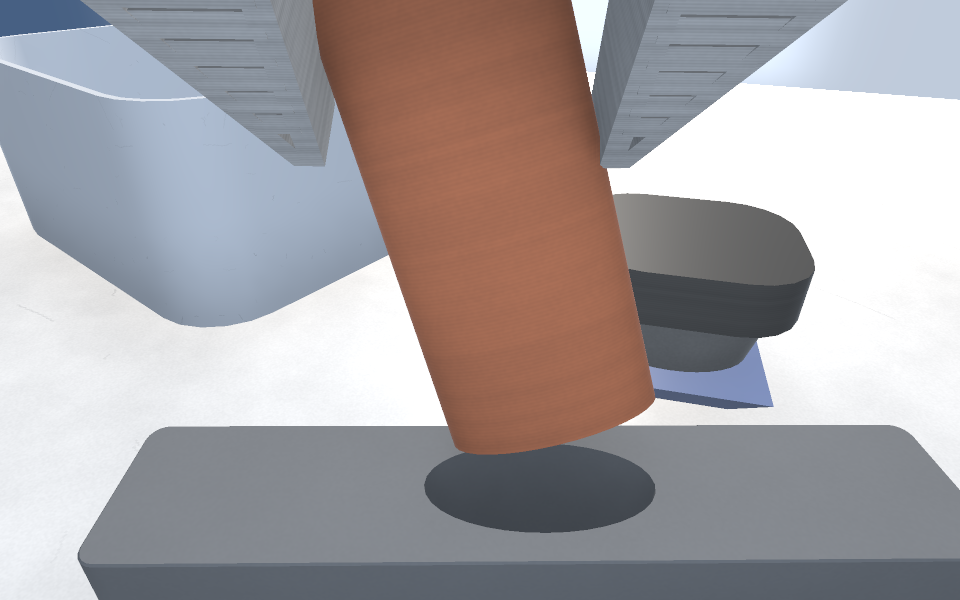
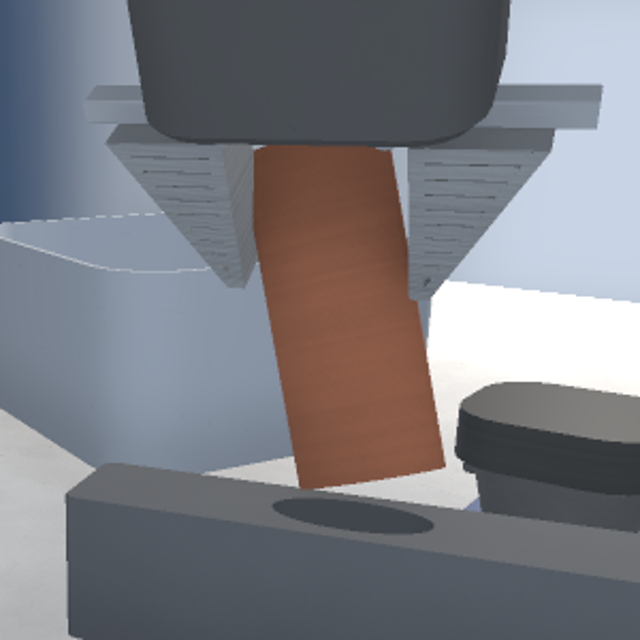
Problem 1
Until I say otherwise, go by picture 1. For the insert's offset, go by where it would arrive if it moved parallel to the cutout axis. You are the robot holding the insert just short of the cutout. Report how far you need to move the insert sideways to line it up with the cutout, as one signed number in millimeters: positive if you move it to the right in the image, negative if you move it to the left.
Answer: -1.1 mm
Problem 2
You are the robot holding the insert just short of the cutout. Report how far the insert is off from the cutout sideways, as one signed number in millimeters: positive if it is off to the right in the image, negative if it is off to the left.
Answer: +1.1 mm
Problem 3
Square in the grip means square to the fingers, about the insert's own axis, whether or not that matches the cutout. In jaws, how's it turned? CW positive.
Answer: +1.8°
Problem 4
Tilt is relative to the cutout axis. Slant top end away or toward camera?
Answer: toward
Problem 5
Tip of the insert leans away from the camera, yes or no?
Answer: No
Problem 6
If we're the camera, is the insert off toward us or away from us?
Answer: away from us
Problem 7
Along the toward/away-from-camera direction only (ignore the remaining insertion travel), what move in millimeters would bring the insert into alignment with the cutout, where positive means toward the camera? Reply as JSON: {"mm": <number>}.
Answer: {"mm": 8.9}
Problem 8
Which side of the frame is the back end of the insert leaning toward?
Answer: Left
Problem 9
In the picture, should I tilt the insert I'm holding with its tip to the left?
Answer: Yes
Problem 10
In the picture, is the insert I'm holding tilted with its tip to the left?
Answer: No
